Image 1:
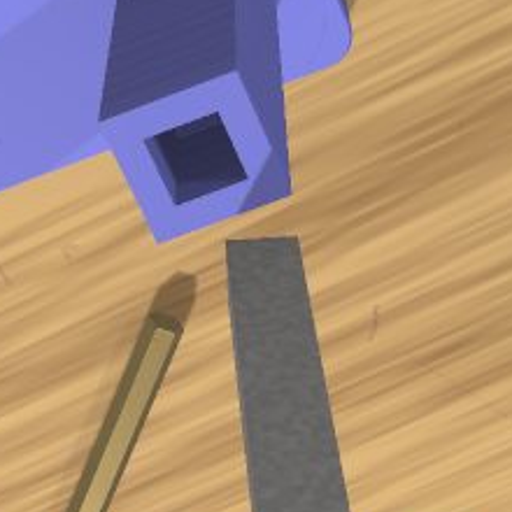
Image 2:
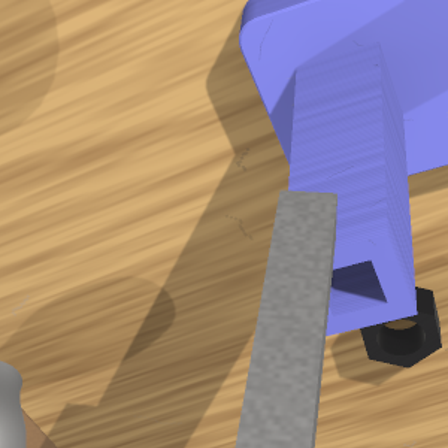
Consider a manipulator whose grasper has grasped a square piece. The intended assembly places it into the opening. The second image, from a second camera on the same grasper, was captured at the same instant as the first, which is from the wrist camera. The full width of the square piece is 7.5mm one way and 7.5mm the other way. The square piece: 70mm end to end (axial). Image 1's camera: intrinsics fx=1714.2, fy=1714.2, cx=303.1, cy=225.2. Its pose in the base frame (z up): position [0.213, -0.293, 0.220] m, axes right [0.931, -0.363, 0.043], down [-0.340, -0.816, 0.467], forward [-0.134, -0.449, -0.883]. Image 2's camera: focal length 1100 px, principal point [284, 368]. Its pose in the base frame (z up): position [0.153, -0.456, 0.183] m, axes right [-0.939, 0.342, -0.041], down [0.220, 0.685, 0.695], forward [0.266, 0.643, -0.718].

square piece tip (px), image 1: [262, 269]
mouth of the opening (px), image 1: [196, 159]
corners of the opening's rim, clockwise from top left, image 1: [142, 139], [217, 111], [248, 179], [175, 206]
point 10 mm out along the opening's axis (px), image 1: [194, 204]
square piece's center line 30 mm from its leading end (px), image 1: [288, 441]
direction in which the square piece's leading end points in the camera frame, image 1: [-0.10, -0.49, 0.87]
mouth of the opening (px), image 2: [351, 288]
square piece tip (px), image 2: [308, 215]
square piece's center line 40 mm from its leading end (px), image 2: [278, 432]
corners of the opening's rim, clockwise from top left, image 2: [314, 274], [371, 260], [387, 303], [333, 316]
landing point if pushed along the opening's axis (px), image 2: [308, 213]
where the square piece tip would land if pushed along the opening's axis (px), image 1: [262, 267]

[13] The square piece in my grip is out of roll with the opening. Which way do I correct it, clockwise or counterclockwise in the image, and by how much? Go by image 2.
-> Counterclockwise, by 20°.

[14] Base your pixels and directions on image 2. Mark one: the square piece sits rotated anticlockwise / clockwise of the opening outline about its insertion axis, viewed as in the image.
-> clockwise

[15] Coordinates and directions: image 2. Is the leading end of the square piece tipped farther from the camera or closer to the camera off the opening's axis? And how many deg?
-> farther, 2°

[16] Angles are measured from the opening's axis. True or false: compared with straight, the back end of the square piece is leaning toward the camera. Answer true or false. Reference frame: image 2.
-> true

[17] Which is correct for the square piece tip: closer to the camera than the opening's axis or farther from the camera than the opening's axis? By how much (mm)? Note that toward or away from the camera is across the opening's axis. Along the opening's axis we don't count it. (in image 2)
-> closer, 13 mm

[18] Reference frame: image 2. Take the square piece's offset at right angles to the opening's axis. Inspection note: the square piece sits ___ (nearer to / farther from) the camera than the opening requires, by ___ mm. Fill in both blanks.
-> Nearer to, 13 mm

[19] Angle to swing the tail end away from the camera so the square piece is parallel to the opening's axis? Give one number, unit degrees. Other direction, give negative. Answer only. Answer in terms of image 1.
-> -1
